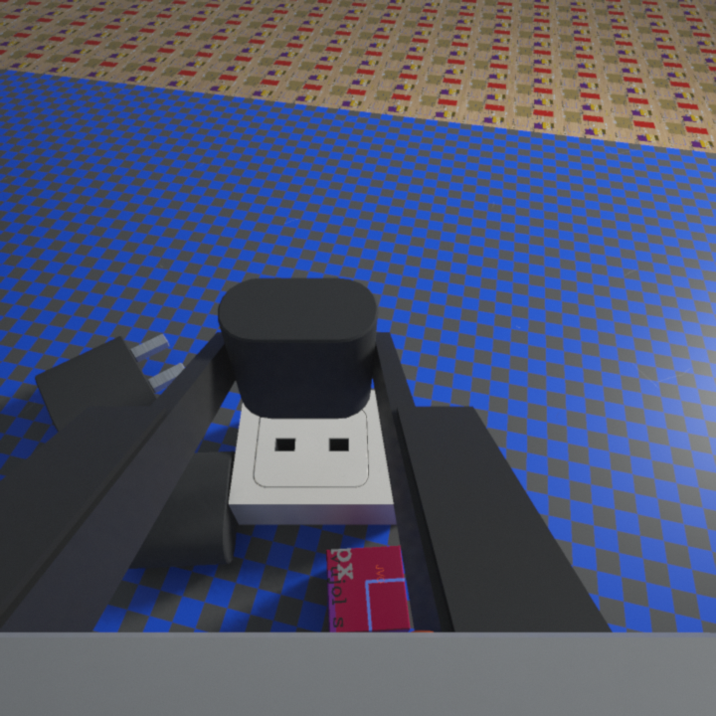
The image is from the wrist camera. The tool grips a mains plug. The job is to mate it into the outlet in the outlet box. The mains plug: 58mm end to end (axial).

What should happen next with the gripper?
It's lined up and straight, so slide it straight in.
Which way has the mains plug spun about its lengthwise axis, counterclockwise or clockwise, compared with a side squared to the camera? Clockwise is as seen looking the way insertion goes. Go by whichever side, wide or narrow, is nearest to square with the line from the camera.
Clockwise
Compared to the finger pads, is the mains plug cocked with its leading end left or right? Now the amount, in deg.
0 degrees
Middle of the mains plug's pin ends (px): [308, 414]
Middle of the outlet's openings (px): [312, 444]
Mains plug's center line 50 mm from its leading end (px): [300, 326]
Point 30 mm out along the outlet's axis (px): [308, 407]
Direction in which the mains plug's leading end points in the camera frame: [0.00, 0.60, 0.80]
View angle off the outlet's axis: 27 degrees
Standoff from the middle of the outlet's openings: 25 mm
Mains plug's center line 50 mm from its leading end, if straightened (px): [299, 327]
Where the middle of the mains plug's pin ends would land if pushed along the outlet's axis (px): [312, 445]
